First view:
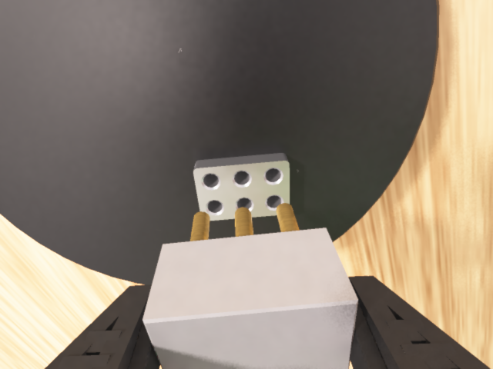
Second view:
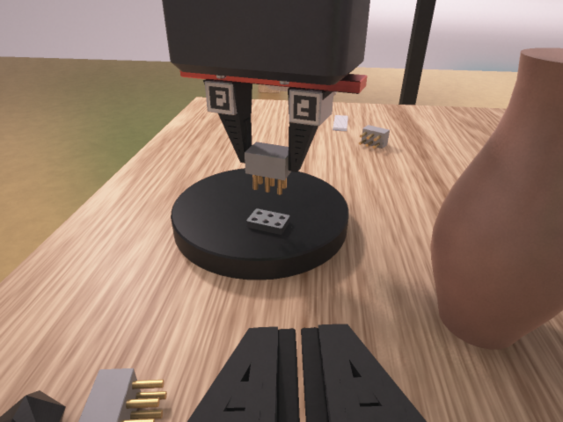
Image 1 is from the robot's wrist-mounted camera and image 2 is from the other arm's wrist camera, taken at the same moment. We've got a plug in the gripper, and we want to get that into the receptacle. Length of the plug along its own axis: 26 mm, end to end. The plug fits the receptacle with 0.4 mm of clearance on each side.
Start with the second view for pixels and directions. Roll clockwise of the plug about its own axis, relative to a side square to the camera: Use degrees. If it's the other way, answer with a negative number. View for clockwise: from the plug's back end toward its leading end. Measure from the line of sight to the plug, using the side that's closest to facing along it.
21
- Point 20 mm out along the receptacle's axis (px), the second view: (268, 190)
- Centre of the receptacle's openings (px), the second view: (268, 218)
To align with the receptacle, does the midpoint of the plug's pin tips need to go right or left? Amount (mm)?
1 mm left
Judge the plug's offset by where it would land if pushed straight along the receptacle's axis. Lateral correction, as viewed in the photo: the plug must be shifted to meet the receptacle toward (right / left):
Left
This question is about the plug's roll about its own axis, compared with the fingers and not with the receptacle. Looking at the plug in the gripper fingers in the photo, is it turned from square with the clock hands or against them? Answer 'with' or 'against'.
against
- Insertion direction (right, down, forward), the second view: [-0.01, 0.85, 0.53]
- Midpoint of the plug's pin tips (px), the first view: (244, 230)
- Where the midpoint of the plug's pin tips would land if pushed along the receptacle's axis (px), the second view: (270, 215)
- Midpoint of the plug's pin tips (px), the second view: (269, 188)
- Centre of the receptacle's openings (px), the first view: (243, 192)
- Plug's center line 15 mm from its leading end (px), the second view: (269, 166)
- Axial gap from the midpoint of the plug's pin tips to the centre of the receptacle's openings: 20 mm
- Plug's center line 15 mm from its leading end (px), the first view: (249, 289)
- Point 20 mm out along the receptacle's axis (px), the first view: (246, 241)
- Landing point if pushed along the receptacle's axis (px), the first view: (241, 181)
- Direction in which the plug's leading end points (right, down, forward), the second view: [-0.02, 0.84, 0.55]
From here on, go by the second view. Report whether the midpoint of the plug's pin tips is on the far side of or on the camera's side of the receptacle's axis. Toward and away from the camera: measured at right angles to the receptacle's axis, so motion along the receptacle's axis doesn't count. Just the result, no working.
Far side
